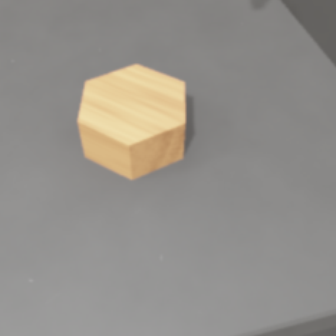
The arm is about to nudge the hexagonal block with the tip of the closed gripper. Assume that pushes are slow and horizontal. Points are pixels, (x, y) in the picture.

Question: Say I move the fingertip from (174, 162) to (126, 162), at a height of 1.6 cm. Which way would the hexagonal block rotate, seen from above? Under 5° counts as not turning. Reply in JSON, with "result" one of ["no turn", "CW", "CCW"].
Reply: {"result": "CW"}
